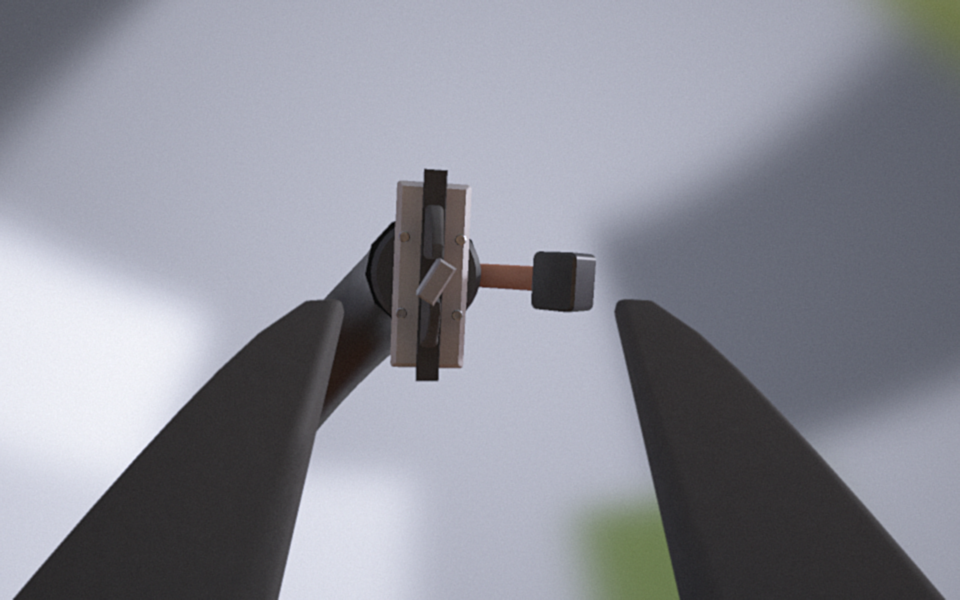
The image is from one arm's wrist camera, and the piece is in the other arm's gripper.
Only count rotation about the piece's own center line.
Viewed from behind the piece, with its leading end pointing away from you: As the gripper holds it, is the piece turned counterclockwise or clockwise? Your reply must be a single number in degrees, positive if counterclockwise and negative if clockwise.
30
